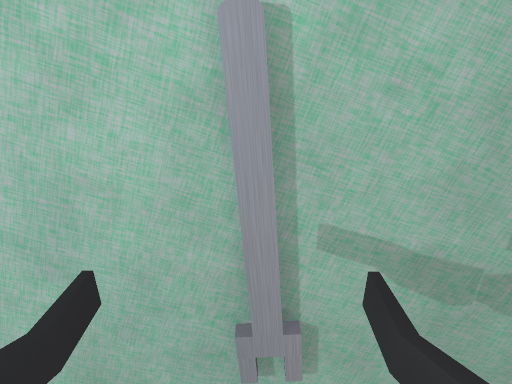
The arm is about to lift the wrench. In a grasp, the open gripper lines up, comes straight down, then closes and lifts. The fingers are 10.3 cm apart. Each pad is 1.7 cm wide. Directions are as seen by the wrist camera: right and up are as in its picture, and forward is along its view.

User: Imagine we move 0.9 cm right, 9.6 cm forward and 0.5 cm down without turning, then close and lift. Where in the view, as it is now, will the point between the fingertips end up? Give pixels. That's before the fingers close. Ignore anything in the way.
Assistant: (255, 254)

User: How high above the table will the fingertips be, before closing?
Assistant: 0.7 cm

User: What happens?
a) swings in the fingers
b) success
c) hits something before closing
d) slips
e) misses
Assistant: b

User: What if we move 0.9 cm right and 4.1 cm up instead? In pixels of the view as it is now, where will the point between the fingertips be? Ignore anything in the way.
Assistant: (254, 182)

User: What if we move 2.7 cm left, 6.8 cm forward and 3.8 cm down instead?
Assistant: (194, 319)

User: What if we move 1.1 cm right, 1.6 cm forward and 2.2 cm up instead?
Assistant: (259, 227)

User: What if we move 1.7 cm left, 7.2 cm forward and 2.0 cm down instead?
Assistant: (211, 286)

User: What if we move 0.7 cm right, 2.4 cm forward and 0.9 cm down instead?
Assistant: (249, 293)

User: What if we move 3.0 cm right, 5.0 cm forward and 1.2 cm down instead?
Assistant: (294, 283)

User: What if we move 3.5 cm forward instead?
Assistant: (236, 267)
